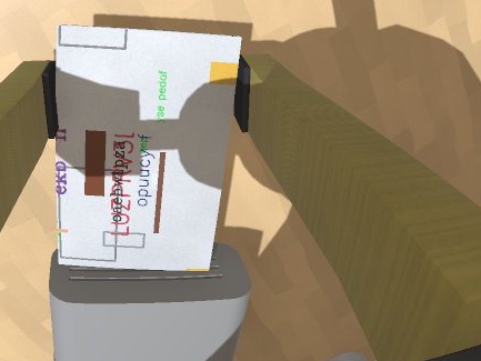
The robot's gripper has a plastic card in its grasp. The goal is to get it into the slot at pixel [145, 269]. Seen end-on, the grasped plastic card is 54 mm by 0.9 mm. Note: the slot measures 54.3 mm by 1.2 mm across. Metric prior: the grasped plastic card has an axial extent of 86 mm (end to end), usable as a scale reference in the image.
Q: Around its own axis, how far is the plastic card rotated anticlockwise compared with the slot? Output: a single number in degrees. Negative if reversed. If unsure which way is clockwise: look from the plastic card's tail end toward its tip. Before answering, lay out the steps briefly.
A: Across its tip, its midline runs from (62,264) to (204,270)
Matched to the slot, that would run from (62,267) to (203,266)
So it's rolled about 5° clockwise
So: -5
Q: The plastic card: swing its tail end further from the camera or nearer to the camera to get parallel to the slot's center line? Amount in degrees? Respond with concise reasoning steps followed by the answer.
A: Tip at (133,268)
50 mm back along its center line: (141,143)
If it were straight, that would be at (141,143)
The difference has a component of 0.0 px further from the camera
At about 1.35 px/mm, that's 0.0 / 1.35 = 0.0 mm
Its tail end leans asin(0.0 / 50) = 0° that way
So: 0 degrees
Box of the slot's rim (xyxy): [73, 266, 216, 270]
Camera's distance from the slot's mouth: 18.3 cm
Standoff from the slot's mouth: 1.2 mm
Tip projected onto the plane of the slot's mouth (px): (133,271)
